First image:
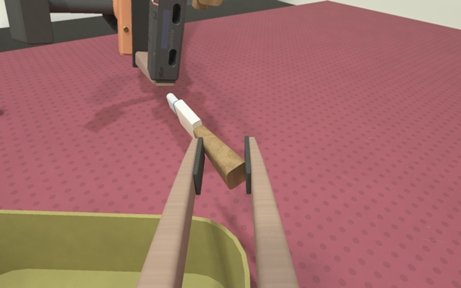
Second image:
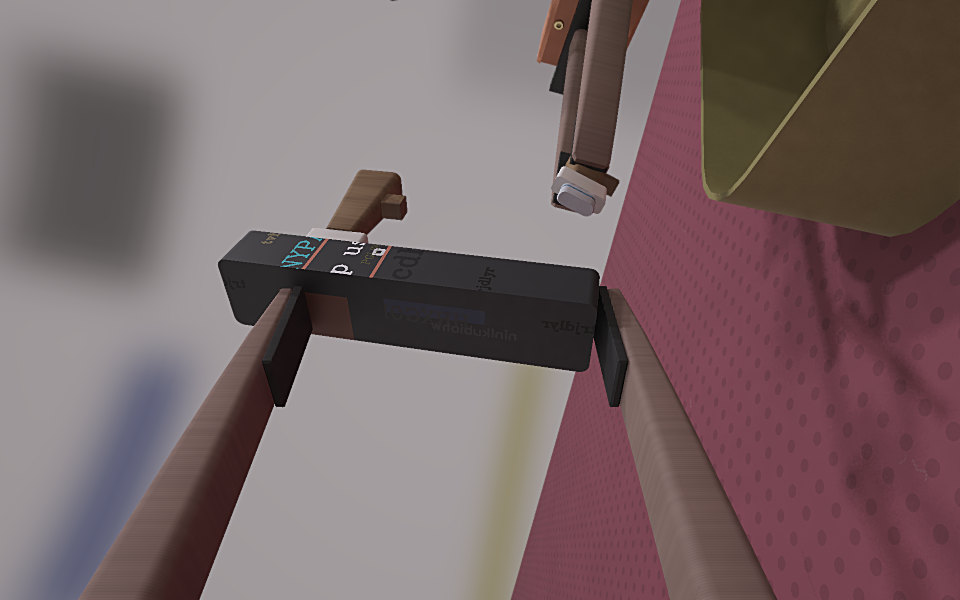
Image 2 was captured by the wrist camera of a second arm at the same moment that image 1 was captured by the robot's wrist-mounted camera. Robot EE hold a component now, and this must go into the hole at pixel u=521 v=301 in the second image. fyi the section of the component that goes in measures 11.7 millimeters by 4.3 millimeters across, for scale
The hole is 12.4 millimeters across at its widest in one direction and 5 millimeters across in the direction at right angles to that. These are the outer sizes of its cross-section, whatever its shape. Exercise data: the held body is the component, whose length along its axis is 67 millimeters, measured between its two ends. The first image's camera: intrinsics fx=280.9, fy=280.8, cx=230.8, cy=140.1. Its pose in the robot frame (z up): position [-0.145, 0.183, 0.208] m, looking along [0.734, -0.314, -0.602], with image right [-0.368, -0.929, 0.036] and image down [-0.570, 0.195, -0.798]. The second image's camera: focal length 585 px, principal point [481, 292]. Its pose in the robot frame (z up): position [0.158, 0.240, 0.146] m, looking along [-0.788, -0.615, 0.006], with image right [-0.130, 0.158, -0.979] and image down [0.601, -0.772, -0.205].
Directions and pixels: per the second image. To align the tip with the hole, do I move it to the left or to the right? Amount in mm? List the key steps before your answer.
Tip at [575, 204], hole at [521, 301]
Gap along the axis ≈ 38.6 mm
Pushed straight in, it lands at [563, 278]
Its miss has a component of 36.1 px to the right
Scale that way ≈ 4.07 px/mm
Offset = 36.1 / 4.07 = 8.9 mm
=> Left, 8.9 mm
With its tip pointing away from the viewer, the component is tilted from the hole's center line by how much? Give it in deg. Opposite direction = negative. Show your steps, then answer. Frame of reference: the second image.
Tip at [575, 204]
50 mm back along its center line: [584, 174]
If it were straight, that would be at [585, 139]
The difference has a component of 32.7 px away from the viewer
At about 2.6 px/mm, that's 32.7 / 2.6 = 12.6 mm
Its rear end leans asin(12.6 / 50) = 15° that way, so its tip points toward the viewer
=> -15
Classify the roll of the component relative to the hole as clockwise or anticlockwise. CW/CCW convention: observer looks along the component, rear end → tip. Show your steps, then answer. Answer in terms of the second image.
Across its tip, its midline runs from [558, 195] to [591, 212]
Matched to the hole, that would run from [556, 202] to [594, 206]
So it's rolled about 22° anticlockwise
=> Anticlockwise
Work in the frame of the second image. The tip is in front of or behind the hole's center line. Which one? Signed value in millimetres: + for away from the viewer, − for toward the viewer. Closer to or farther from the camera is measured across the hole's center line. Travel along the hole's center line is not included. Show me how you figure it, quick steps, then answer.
The second image: tip at [575, 204], hole at [521, 301]
The first image: tip at [171, 100], hole at [172, 58]
Let g be the gap along the axis, d the offset away from the second image's camera, and s the offset to the right in the second image
s ≈ 8.9 mm
In the second image it looks 31.5 mm out along the axis: 0.61 g - 0.79 d + 0.04 s = 31.5
In the first image it looks 21.0 mm out along the axis: 0.45 g + 0.38 d + 0.81 s = 21.0
Solving: g = 38.7 mm, d = -9.5 mm
=> -9.5
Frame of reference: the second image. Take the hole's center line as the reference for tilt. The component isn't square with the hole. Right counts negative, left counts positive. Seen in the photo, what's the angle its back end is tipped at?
-3°
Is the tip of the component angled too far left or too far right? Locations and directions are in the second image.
Too far left
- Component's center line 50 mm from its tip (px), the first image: [218, 153]
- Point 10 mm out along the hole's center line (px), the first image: [176, 64]
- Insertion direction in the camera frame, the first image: [-0.36, -0.63, 0.69]
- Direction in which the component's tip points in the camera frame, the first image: [-0.58, -0.60, 0.55]
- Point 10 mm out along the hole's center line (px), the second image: [527, 279]
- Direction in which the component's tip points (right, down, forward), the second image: [-0.21, 0.36, -0.91]
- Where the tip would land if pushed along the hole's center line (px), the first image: [159, 71]
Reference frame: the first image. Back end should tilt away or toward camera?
toward
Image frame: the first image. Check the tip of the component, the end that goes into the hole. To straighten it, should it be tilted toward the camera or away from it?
Away from it
